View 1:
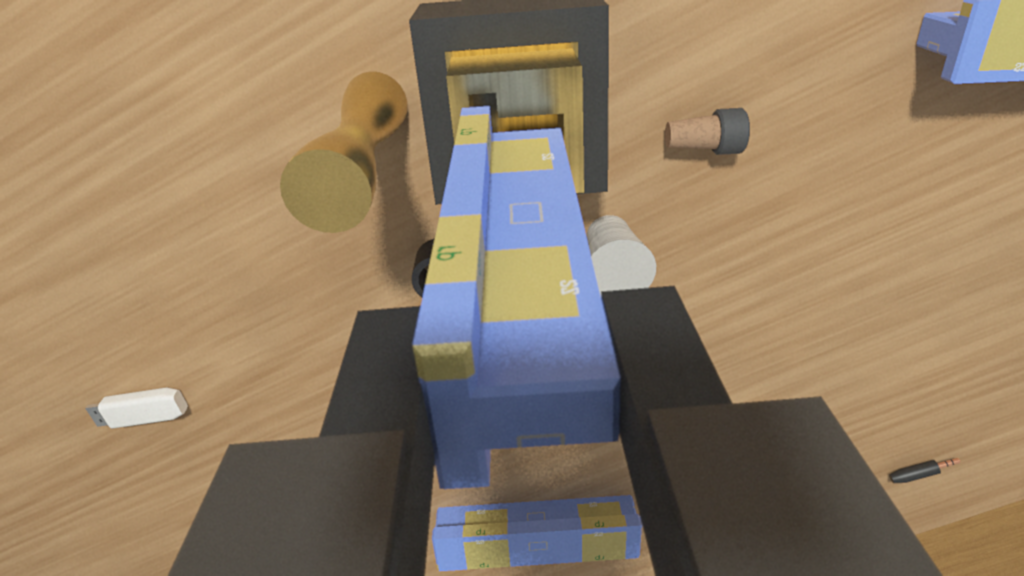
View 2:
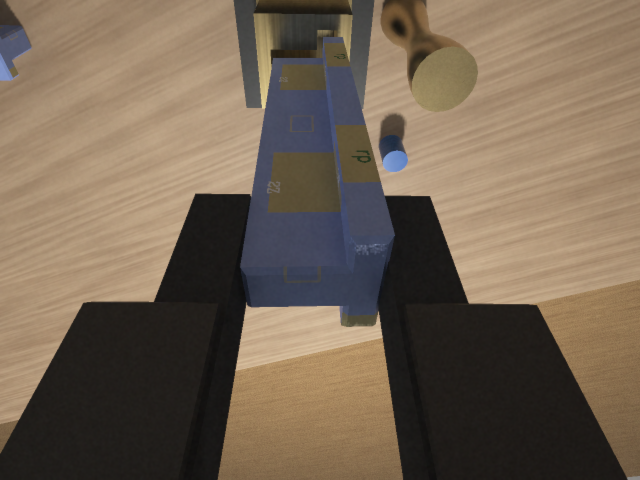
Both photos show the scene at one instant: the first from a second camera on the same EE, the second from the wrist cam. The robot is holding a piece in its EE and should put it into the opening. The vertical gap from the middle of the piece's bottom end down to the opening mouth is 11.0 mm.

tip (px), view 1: (514, 150)
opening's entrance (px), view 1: (518, 137)
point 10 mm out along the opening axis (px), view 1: (519, 146)
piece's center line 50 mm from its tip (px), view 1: (516, 215)
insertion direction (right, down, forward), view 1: [-0.04, -0.51, 0.86]
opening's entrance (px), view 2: (303, 65)
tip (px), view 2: (307, 72)
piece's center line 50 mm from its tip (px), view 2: (309, 123)
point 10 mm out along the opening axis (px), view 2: (303, 73)
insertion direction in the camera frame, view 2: [-0.01, -0.69, 0.72]
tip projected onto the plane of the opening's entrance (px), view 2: (307, 63)
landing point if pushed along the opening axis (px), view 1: (513, 139)
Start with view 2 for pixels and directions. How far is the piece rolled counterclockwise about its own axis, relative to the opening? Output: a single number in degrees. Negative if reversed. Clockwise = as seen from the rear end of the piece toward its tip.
0
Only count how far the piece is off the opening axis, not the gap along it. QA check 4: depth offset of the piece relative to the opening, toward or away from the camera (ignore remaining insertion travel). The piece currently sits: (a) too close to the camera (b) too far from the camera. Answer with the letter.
a
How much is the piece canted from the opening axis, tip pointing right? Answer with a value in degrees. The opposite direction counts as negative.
-1
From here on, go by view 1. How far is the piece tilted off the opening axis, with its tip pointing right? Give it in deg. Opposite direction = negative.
1
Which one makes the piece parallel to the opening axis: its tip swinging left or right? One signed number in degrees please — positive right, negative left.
-1
